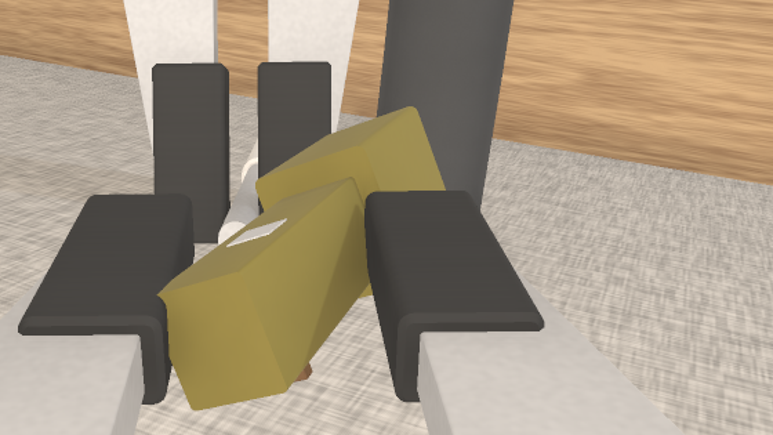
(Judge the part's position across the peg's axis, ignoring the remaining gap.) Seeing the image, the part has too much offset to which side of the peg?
The right

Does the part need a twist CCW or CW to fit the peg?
It needs a 21.1° twist CW.

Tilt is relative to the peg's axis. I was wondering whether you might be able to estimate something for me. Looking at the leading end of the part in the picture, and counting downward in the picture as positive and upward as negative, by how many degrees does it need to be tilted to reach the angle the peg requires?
+3.9°

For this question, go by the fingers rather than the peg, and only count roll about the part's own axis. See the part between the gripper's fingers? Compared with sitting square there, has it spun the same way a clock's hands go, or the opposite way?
It has spun the opposite way to a clock's hands, by 22.1°.

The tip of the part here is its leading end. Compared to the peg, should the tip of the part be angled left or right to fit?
Left.

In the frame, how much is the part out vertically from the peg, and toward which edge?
9.8 mm, toward the top edge
